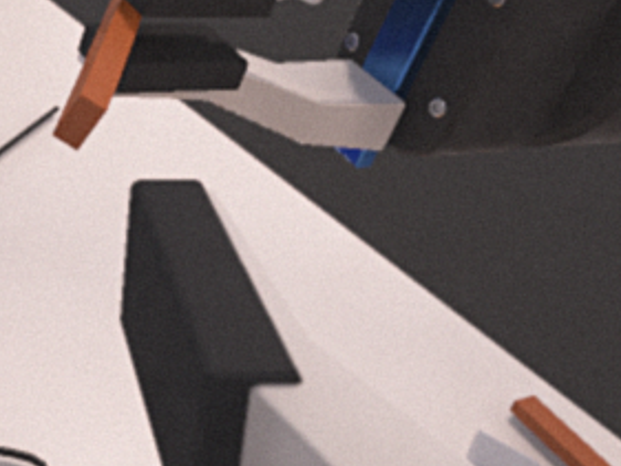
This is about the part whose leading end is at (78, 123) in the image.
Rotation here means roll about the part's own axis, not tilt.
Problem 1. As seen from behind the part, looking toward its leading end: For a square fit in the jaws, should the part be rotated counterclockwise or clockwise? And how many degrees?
Clockwise, 14.6 degrees
